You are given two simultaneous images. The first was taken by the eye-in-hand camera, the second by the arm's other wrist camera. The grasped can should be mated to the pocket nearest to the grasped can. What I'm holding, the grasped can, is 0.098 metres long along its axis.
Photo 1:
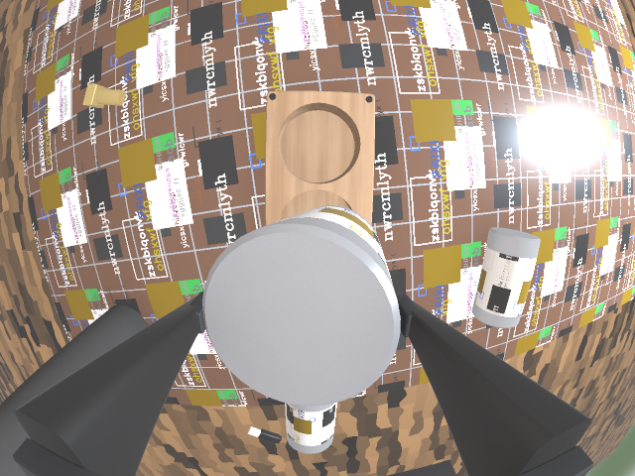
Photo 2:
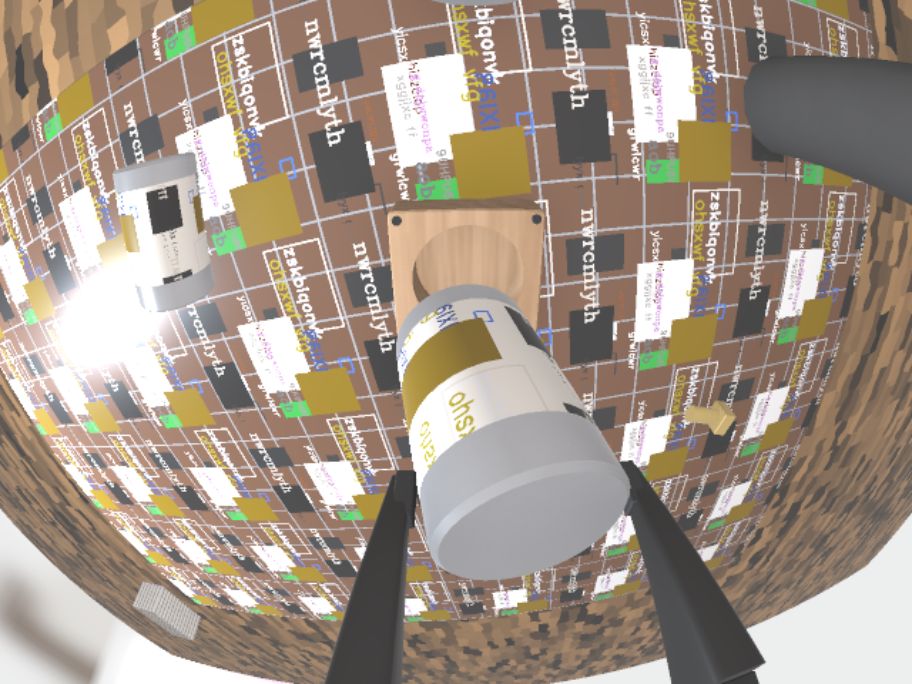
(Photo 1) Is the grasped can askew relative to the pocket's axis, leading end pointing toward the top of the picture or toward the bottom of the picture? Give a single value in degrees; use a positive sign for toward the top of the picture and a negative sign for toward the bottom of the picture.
-4
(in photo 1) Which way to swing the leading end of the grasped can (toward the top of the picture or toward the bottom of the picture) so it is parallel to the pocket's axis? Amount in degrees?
4° up
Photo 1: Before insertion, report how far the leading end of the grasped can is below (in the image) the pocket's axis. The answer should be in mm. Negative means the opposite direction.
-0.1
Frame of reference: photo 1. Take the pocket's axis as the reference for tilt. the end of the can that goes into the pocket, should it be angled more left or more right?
left
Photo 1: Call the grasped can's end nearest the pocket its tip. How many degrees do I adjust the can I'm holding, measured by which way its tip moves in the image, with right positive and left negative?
-11°
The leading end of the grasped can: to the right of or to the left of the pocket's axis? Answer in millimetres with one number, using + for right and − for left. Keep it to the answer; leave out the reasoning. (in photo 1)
+6.0
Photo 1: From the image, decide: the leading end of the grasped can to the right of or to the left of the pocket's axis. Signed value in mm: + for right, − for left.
+6.0
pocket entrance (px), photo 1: (317, 230)
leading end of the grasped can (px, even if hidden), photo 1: (331, 254)
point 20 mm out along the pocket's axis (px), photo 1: (318, 235)
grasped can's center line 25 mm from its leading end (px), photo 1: (326, 265)
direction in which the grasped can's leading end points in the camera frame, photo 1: [0.15, -0.17, 0.97]
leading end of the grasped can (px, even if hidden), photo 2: (462, 342)
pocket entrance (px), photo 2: (469, 280)
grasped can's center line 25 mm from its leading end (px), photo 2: (475, 377)
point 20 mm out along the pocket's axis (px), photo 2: (470, 293)
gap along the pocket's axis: 74.6 mm
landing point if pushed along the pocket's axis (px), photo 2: (459, 280)
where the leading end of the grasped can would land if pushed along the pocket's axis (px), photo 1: (324, 230)
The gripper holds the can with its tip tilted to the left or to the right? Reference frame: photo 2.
The tip is tilted to the left.
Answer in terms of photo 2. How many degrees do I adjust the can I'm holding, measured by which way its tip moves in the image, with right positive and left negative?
10°
